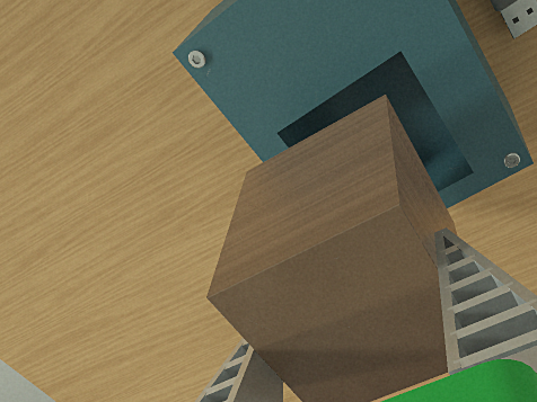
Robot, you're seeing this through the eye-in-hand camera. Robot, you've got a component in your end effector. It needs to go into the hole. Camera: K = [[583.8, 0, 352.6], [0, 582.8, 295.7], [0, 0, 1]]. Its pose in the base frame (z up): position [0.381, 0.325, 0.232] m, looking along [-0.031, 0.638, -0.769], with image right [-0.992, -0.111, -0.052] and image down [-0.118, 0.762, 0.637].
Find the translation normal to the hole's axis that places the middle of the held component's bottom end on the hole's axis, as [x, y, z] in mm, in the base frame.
[-6.1, -4.0, 0.0]
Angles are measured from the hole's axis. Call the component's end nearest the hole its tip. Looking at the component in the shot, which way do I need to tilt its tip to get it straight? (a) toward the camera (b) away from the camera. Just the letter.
a
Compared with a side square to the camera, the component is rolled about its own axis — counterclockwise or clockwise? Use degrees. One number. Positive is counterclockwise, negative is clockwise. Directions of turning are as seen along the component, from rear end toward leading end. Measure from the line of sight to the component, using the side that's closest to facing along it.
29.5
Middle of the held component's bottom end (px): (353, 197)
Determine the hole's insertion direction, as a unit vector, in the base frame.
[0.00, 0.00, -1.00]
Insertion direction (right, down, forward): [0.05, -0.64, 0.77]
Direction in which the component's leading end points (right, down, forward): [0.00, -0.62, 0.79]
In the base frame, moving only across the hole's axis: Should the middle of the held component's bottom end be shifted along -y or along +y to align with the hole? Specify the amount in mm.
4 mm -y
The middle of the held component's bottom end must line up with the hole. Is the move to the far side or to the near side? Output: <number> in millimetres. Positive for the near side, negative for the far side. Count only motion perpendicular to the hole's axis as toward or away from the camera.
4
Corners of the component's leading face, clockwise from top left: (246, 171), (385, 94), (453, 222), (327, 280)
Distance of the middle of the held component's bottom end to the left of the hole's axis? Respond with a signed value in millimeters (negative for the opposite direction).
6
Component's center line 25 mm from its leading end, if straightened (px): (348, 243)
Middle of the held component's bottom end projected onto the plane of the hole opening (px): (357, 161)
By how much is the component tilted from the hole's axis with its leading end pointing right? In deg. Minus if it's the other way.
-2.9
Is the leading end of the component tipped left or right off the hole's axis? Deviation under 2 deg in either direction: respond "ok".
Left
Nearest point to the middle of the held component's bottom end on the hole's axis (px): (375, 188)
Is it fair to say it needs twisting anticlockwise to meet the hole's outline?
Yes
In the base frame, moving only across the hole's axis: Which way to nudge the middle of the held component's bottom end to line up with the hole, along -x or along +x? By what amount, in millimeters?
6 mm -x
